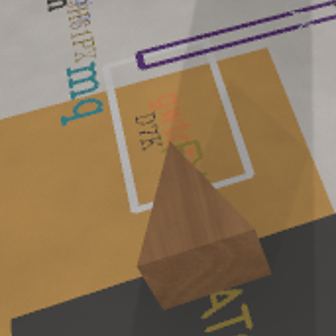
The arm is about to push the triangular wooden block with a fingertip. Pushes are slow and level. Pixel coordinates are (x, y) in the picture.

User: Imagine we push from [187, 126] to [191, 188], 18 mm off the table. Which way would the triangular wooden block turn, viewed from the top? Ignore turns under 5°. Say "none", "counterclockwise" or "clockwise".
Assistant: counterclockwise
